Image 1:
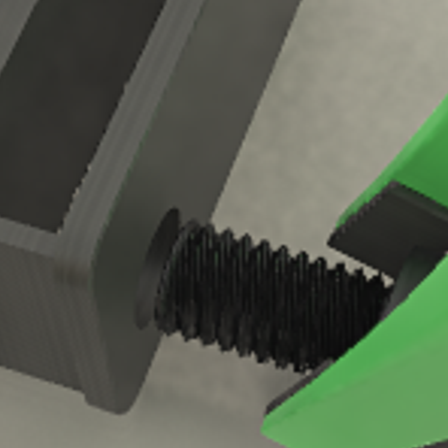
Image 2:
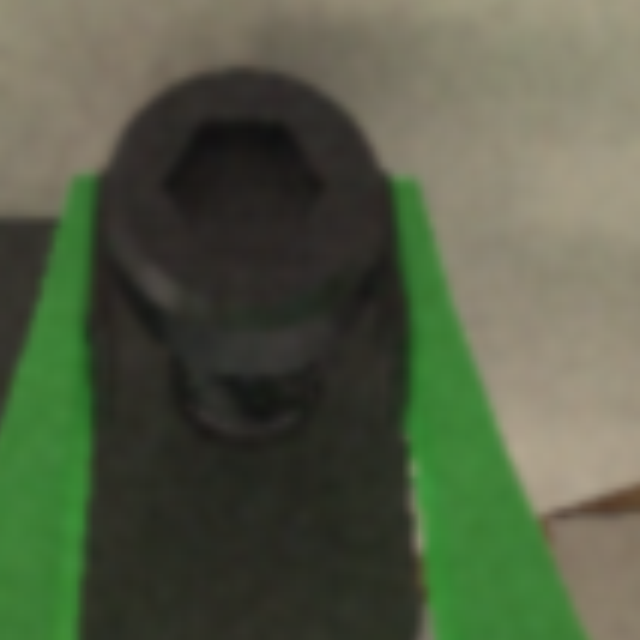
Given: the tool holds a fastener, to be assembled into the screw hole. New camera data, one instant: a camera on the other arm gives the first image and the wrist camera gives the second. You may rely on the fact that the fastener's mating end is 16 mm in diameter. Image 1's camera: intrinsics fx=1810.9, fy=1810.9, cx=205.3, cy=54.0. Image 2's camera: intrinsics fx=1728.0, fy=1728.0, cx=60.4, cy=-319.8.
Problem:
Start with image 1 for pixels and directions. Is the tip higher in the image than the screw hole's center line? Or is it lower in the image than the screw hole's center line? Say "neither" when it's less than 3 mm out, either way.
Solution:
neither
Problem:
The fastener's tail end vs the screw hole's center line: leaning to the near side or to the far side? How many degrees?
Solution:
0°
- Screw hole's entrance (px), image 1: (158, 268)
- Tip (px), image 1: (175, 274)
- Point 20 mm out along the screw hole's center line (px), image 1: (302, 311)
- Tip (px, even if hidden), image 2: (246, 360)
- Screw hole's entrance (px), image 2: (245, 370)
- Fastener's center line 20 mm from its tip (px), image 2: (245, 281)
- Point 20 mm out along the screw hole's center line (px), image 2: (243, 293)
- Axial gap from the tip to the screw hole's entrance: 2.4 mm
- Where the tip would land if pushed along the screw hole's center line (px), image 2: (246, 368)
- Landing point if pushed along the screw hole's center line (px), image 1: (158, 269)
